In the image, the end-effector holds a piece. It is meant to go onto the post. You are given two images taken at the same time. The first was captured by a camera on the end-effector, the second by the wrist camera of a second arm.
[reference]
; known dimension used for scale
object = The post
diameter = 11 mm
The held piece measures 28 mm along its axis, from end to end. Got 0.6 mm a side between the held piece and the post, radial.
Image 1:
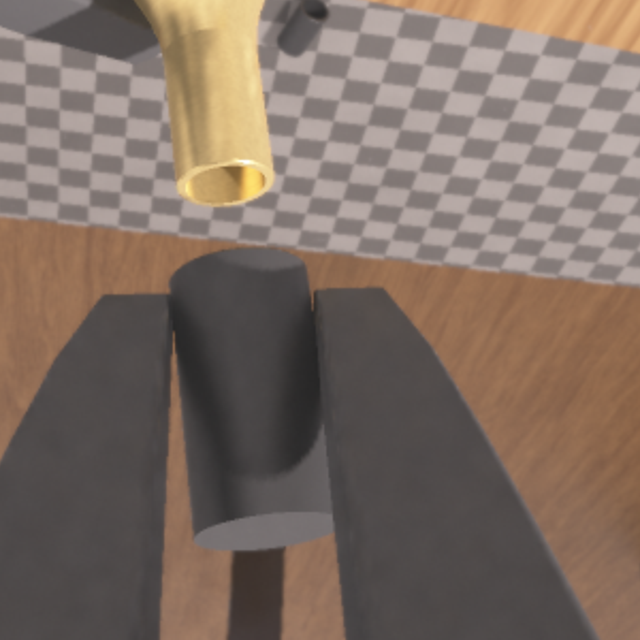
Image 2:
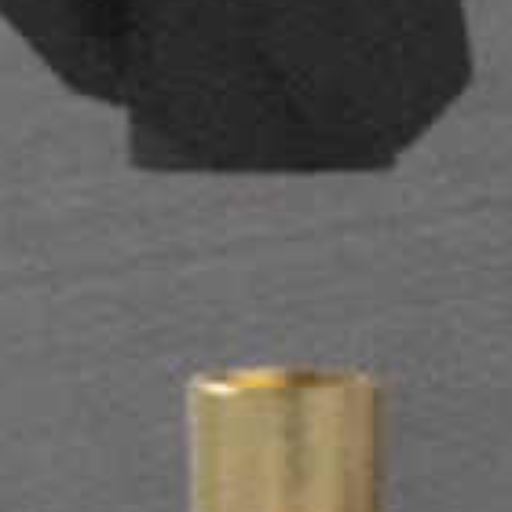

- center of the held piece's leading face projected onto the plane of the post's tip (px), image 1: (226, 178)
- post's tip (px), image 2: (285, 378)
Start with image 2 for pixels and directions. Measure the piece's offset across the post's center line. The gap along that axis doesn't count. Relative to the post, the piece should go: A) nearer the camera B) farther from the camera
B
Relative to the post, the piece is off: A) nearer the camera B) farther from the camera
A
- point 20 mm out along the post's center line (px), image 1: (246, 353)
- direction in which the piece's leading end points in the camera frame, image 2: [0.00, 0.97, 0.24]
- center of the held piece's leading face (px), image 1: (237, 275)
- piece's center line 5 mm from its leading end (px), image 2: (262, 76)
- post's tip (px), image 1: (225, 185)
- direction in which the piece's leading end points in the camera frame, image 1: [-0.11, -0.89, 0.43]
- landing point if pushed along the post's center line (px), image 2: (263, 380)
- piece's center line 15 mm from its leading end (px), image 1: (254, 409)
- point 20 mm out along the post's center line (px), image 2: (285, 14)
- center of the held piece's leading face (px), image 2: (262, 168)
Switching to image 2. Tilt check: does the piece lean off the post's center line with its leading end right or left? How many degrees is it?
0 degrees
